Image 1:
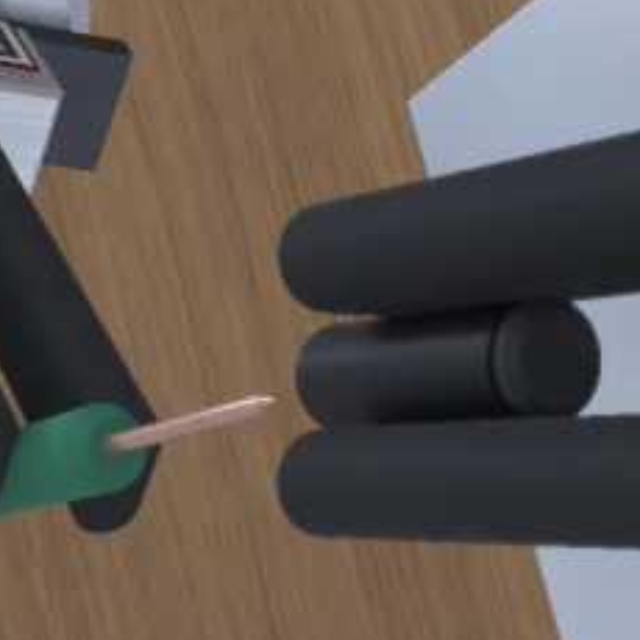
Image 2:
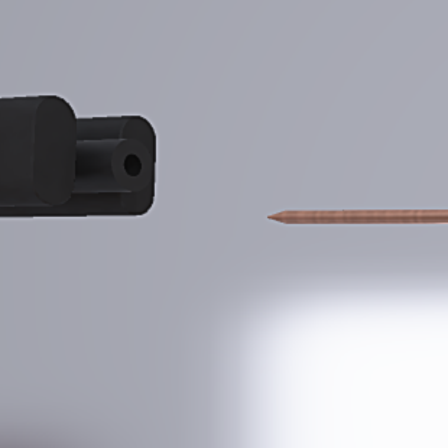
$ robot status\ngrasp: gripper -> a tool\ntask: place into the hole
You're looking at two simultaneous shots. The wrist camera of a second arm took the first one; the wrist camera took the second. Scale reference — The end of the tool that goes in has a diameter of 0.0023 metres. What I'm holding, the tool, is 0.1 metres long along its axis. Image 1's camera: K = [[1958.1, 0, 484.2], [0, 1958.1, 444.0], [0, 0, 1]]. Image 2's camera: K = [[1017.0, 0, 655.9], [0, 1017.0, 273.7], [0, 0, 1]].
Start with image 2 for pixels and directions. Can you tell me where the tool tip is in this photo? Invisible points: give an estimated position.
[267, 217]
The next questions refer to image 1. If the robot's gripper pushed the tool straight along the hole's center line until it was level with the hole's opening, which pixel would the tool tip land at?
[432, 388]
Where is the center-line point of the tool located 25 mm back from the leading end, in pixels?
[161, 431]
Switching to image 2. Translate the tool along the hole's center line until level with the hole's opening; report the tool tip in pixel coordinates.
[133, 218]
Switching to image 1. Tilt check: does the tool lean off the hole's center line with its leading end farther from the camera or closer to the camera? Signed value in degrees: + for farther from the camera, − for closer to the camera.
+1
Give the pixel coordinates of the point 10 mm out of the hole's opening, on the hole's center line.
[282, 383]
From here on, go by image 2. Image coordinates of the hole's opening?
[132, 165]
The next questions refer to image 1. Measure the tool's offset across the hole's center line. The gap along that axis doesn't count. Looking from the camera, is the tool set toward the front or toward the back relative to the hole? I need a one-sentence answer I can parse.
It is set toward the back.
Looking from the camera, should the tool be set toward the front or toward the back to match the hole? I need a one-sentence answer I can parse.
It should be set toward the front.
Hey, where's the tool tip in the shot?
[275, 400]
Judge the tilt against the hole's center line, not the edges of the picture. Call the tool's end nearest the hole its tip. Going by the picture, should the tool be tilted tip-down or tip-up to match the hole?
tip-down
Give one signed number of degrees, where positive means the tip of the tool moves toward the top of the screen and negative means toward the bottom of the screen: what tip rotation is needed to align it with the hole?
-6
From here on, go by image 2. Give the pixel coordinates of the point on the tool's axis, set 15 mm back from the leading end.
[351, 216]
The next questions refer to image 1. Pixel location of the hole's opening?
[342, 378]
